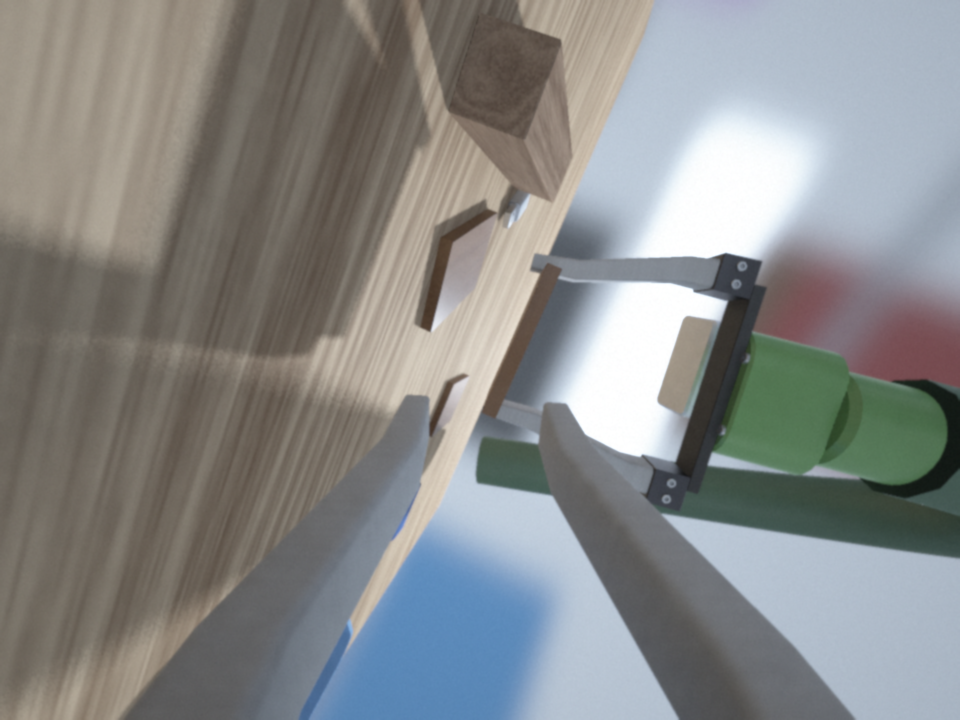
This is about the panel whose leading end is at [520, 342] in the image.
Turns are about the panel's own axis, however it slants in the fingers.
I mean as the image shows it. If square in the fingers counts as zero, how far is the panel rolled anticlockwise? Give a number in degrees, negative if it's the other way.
-9

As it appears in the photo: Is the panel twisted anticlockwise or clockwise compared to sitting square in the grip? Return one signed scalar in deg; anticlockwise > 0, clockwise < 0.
-9

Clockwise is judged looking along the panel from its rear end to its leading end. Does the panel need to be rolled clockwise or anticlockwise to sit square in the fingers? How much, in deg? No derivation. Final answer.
9° clockwise

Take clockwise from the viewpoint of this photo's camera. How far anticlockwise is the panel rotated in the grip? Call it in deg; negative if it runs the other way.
-9
